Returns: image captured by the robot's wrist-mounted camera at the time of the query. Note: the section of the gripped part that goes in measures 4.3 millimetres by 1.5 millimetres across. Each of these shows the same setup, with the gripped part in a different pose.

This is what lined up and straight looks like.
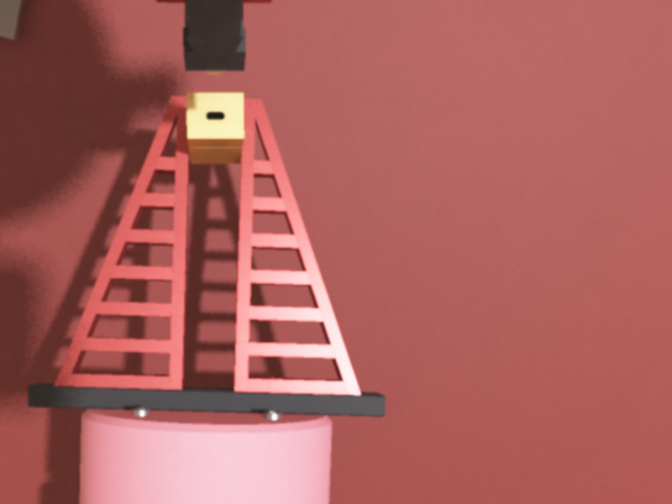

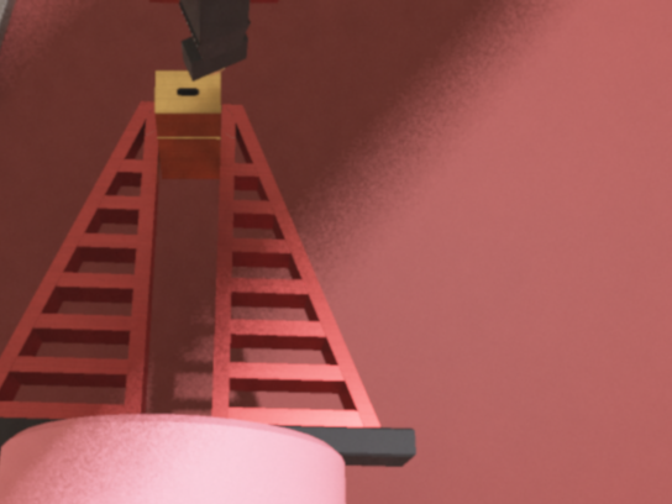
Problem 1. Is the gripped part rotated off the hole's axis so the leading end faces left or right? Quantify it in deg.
right, 0.8°

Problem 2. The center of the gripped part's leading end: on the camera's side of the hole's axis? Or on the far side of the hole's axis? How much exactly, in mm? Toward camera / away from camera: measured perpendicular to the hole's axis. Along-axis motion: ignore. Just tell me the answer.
far side, 3 mm

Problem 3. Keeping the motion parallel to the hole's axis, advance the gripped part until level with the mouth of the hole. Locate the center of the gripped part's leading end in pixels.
(215, 81)
